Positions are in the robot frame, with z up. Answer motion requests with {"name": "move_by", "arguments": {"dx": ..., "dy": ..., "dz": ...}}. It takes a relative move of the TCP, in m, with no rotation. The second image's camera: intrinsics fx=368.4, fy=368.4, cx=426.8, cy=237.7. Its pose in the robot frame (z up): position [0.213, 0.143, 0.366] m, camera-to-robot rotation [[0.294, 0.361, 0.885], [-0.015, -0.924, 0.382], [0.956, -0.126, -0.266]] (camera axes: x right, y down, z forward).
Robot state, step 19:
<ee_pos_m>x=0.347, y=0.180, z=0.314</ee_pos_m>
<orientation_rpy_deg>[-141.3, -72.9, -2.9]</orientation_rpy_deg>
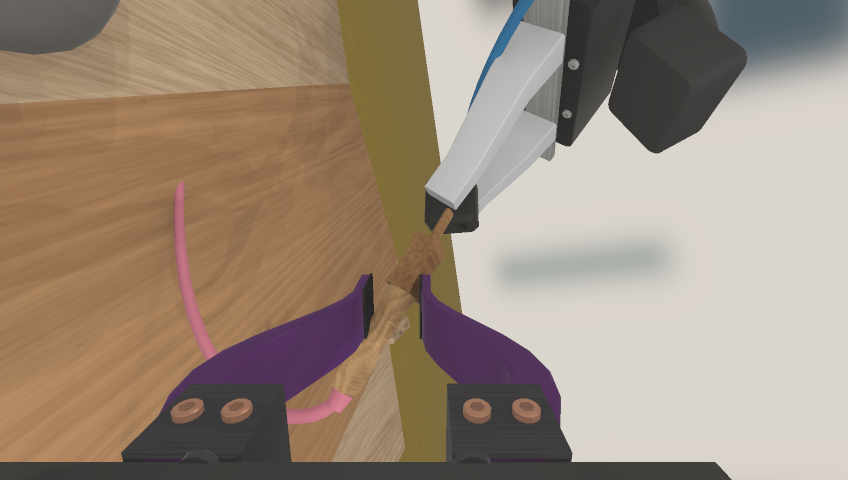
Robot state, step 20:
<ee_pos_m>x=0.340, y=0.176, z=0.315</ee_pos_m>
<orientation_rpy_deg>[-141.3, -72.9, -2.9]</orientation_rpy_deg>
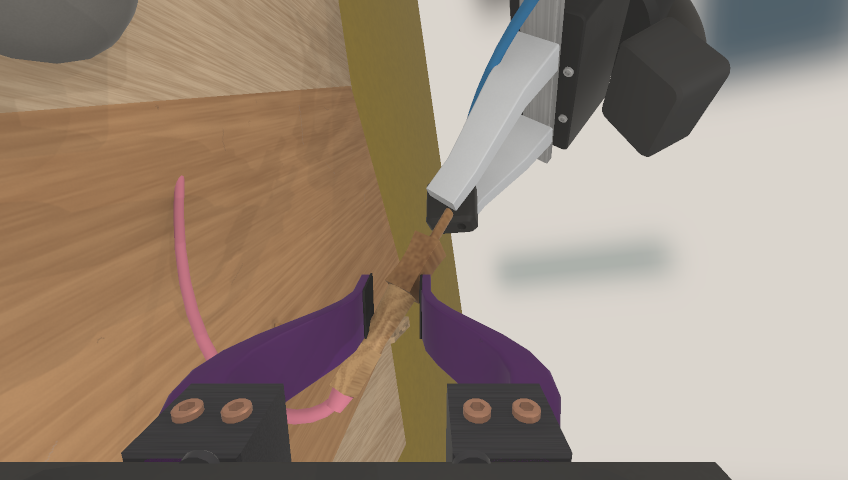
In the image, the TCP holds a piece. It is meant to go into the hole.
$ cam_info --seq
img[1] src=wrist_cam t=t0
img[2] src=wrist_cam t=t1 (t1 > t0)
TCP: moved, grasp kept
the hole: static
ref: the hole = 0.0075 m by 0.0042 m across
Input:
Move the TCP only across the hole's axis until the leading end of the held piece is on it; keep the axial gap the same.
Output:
{"name": "move_by", "arguments": {"dx": 0.030, "dy": 0.000, "dz": -0.002}}
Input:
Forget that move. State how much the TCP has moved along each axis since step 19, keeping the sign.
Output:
x=-0.007, y=-0.004, z=0.001
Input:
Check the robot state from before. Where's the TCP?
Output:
x=0.340, y=0.176, z=0.315
